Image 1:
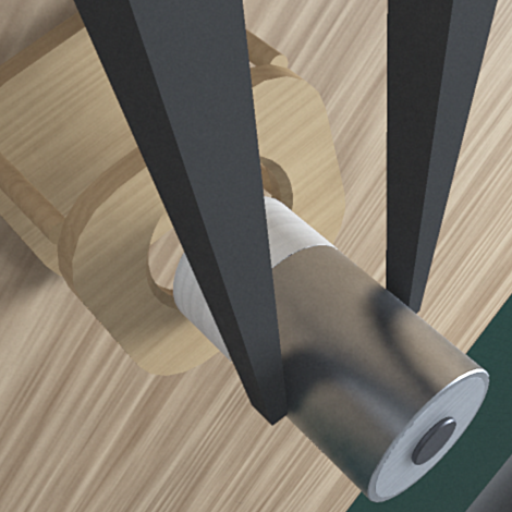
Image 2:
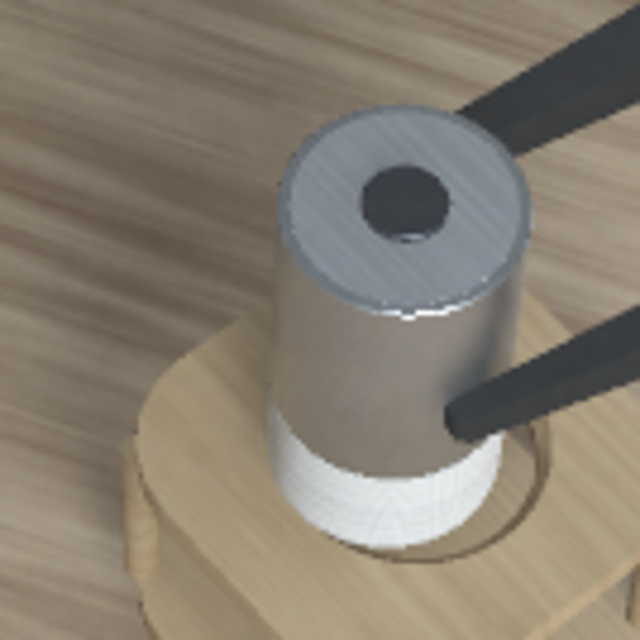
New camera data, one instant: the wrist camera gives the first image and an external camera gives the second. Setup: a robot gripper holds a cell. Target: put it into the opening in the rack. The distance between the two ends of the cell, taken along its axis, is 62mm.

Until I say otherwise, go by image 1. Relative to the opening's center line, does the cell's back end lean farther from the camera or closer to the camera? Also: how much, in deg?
0.0°
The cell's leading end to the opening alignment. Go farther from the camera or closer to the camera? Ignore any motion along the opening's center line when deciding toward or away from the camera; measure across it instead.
Closer
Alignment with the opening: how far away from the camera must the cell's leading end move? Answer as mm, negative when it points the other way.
-5
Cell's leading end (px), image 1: (234, 260)
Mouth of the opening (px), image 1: (223, 237)
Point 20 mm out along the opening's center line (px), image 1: (282, 289)
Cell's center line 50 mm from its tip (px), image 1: (391, 402)
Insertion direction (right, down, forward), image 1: [-0.68, -0.61, 0.40]
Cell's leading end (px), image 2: (383, 446)
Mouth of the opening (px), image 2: (414, 442)
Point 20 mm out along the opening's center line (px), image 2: (421, 369)
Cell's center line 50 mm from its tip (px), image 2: (400, 253)
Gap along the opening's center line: 3 mm
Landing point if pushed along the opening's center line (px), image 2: (382, 456)
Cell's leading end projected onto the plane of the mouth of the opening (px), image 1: (226, 253)
